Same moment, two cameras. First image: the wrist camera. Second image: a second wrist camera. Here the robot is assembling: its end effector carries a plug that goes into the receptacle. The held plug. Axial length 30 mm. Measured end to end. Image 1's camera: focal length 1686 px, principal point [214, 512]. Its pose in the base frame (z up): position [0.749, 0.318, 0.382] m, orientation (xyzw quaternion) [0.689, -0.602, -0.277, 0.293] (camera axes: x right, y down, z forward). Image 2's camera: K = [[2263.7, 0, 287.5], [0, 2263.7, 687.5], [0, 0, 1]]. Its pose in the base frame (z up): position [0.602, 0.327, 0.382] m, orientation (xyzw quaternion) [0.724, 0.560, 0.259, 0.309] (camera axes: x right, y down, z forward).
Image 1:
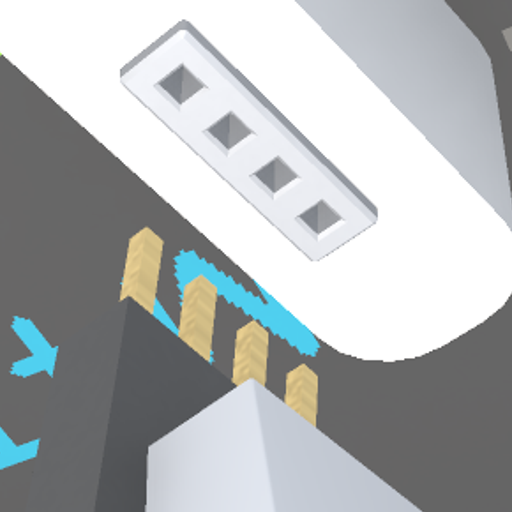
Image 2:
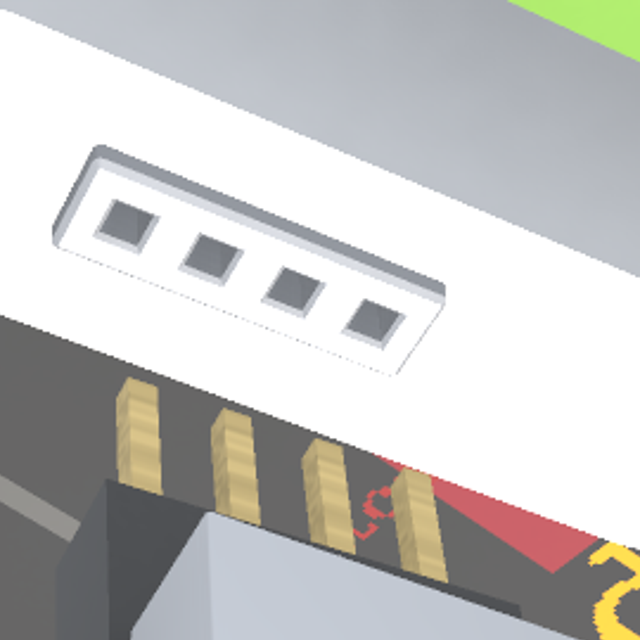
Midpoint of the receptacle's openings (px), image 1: [252, 156]
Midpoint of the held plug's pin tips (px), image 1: [227, 309]
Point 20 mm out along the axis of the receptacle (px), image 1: [248, 341]
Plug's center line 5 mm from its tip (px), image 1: [222, 360]
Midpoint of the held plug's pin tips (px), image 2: [276, 438]
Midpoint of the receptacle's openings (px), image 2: [252, 276]
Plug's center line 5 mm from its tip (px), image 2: [283, 505]
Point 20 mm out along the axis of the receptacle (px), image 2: [259, 526]
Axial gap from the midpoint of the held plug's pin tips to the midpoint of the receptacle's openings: 15 mm
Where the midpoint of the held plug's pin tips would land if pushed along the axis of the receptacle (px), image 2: [269, 251]
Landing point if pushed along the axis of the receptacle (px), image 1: [232, 170]

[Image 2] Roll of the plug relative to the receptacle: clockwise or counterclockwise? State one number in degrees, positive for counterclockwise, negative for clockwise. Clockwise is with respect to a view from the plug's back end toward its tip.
1

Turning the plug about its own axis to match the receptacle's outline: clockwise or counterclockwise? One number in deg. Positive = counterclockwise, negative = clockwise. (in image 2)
-1

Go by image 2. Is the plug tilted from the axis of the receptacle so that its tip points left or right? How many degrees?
Left, 2°

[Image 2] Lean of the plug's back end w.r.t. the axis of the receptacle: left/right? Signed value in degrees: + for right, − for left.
2

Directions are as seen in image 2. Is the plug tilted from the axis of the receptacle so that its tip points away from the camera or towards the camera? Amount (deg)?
0°

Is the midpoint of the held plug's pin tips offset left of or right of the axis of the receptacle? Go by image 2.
Right

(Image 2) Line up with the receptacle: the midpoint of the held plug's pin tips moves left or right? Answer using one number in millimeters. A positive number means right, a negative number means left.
-1

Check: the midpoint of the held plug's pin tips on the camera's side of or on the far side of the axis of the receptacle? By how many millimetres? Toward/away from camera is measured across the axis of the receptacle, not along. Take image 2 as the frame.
Camera's side, 2 mm

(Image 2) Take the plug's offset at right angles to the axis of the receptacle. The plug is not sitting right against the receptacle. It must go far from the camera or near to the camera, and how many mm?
Far from the camera, by 2 mm.
